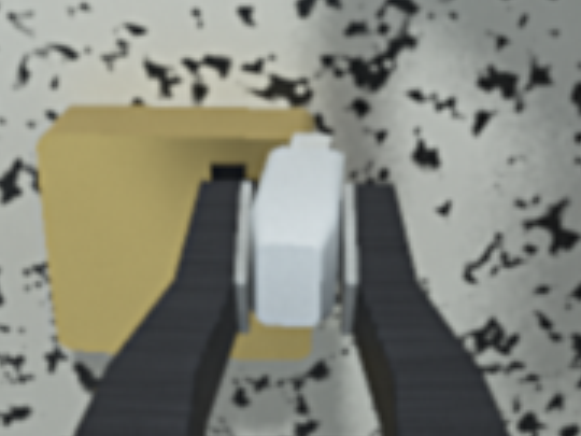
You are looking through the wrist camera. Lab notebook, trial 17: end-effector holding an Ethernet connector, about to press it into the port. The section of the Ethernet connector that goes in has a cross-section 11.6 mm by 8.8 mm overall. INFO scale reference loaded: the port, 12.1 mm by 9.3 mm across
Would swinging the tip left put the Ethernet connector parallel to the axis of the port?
yes
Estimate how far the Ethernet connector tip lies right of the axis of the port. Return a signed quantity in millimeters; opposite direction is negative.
14.7
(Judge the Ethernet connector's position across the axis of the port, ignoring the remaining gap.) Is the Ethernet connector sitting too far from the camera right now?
No
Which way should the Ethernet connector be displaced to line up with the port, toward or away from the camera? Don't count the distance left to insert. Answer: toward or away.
away
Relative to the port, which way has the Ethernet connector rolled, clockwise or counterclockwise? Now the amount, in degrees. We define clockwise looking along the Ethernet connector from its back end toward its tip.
0°
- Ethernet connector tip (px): (312, 164)
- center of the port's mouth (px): (228, 192)
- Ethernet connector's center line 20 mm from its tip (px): (303, 210)
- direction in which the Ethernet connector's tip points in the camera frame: [0.10, -0.23, 0.97]
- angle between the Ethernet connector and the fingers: 27°
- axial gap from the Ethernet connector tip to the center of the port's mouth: 9.2 mm
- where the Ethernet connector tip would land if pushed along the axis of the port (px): (311, 147)
